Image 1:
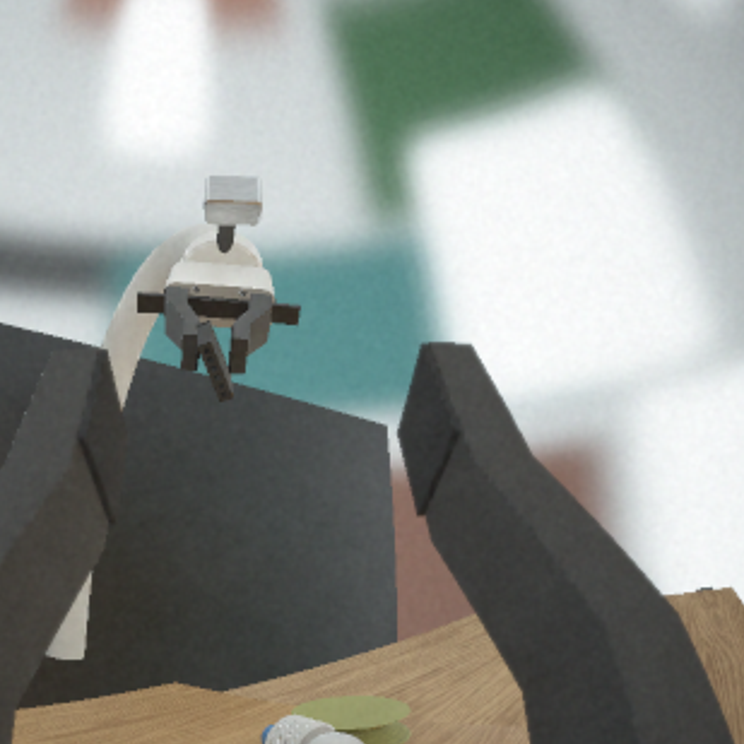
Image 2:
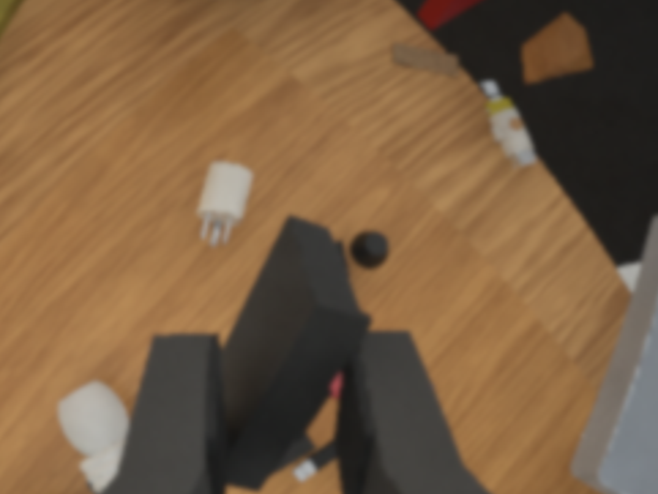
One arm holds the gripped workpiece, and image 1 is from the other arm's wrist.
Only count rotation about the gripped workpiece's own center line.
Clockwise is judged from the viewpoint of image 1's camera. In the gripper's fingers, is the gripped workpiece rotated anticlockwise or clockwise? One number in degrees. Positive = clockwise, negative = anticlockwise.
-24
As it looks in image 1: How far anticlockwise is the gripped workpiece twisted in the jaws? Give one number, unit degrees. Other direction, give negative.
24
